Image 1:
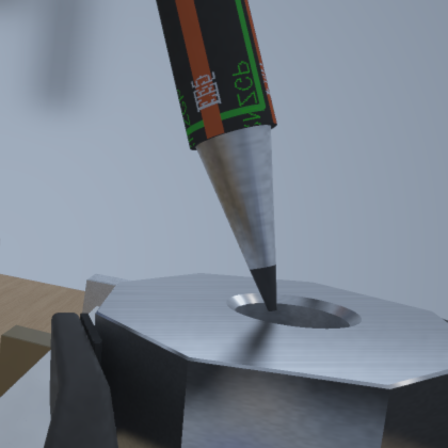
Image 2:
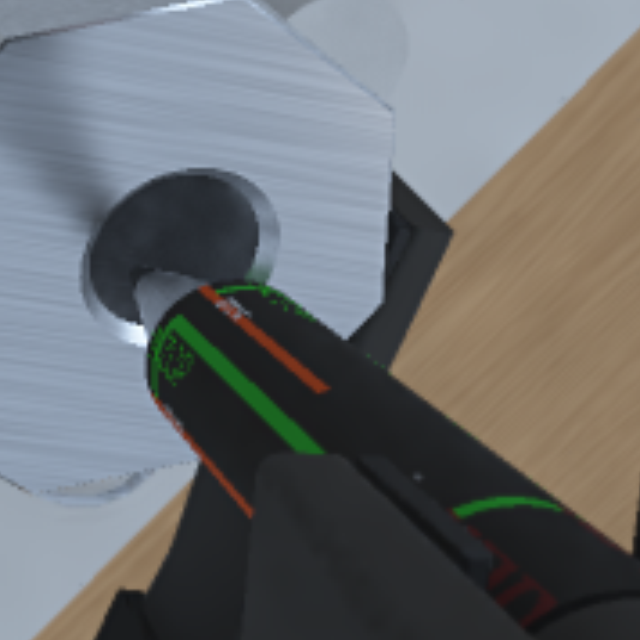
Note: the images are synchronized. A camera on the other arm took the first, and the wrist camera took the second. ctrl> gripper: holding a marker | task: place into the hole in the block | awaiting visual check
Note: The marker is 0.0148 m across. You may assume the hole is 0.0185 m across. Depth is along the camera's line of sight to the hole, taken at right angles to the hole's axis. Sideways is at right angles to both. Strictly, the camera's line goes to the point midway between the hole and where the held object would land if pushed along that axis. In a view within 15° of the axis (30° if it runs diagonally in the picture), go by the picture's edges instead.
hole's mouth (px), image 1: (290,309)
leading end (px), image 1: (272,310)
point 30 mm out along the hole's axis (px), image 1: (309,141)
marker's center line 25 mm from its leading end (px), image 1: (241,175)
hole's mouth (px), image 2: (180,259)
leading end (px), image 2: (136,272)
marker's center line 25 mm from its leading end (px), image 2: (206,338)
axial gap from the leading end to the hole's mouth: 0 mm
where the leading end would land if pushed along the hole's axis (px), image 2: (135,270)
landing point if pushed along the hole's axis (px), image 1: (272,312)
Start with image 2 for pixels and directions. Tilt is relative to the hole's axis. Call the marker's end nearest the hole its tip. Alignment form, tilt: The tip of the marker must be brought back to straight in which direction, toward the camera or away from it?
The tip must be brought back 18° toward the camera.
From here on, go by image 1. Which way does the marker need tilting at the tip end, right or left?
Left
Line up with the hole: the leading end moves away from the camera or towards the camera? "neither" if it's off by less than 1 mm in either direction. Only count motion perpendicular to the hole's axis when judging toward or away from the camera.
away
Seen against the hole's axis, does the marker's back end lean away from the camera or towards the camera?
away
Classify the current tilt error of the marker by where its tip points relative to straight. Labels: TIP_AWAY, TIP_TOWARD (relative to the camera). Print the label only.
TIP_TOWARD
